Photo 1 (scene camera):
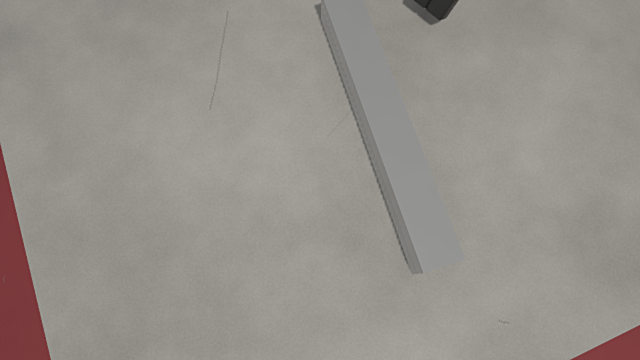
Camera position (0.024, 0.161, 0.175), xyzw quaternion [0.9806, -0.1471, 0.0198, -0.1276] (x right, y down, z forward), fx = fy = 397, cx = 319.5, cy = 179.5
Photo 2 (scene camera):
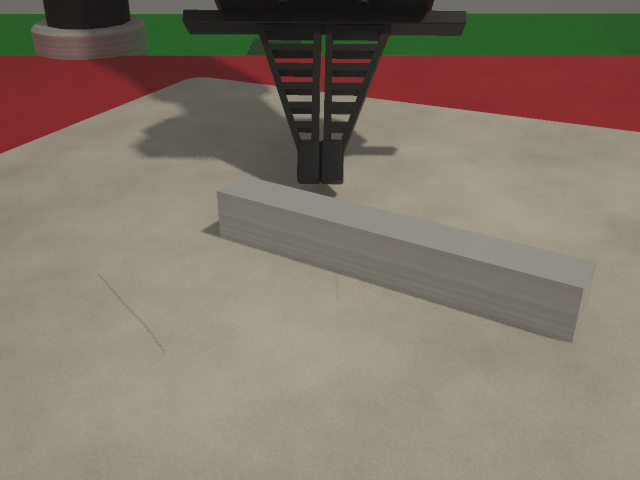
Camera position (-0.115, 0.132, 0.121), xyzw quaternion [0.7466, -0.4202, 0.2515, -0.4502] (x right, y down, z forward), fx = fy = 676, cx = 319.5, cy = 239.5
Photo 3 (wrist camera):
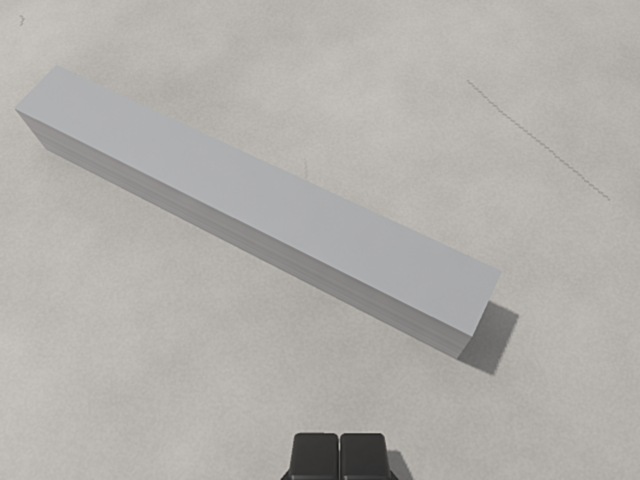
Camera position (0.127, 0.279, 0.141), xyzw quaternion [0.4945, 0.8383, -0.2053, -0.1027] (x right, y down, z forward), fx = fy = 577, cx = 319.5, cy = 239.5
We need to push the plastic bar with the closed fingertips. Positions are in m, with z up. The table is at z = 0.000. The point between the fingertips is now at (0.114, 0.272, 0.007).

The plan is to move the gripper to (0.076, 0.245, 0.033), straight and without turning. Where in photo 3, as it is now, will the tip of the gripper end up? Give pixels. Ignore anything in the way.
(317, 210)

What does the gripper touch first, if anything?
Nothing
